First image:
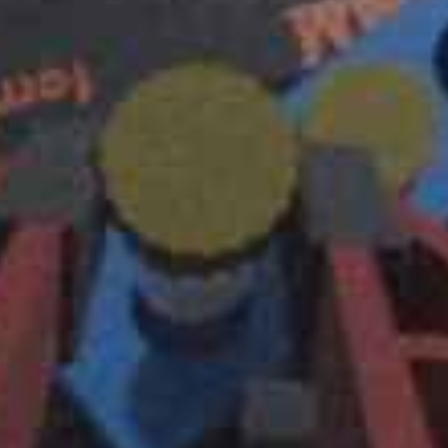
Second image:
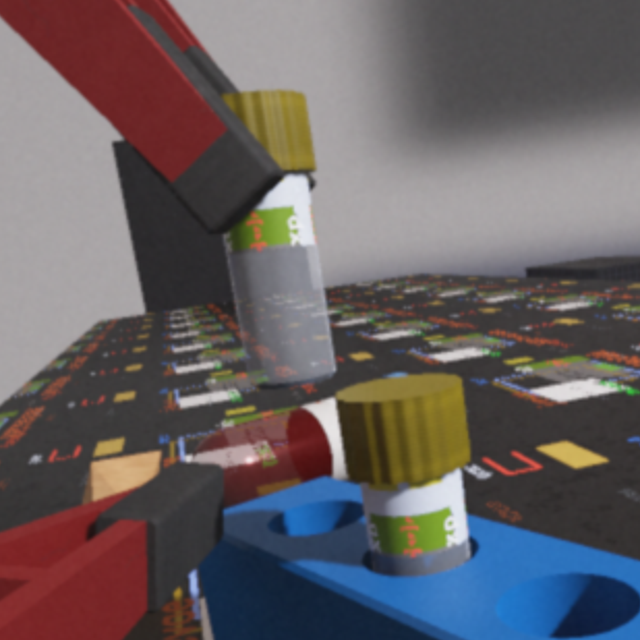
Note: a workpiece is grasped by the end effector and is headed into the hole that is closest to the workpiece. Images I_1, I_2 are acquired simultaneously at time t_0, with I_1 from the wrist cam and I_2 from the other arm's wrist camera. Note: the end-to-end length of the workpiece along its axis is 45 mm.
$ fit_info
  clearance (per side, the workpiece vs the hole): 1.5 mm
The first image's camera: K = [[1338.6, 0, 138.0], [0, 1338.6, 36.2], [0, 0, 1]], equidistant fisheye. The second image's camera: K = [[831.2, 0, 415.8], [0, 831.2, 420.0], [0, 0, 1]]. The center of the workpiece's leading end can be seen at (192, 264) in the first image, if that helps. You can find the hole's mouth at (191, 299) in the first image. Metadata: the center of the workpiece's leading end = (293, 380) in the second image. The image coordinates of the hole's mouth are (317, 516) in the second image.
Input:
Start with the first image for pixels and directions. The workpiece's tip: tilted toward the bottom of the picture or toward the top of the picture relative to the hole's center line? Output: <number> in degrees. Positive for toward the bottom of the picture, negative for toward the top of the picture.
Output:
0
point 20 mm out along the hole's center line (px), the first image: (193, 270)
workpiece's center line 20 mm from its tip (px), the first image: (195, 224)
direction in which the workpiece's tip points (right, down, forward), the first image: [0.02, 0.38, 0.93]
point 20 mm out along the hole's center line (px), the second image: (299, 407)
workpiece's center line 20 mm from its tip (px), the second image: (274, 263)
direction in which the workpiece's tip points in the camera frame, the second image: [0.13, 0.97, 0.22]
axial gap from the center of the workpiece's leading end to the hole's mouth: 24.8 mm
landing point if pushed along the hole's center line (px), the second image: (316, 516)
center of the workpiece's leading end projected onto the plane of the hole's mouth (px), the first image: (189, 301)
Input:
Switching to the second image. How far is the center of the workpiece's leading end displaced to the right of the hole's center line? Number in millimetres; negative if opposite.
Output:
-0.3
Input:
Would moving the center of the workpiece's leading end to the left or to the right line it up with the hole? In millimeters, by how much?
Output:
0.3 mm right
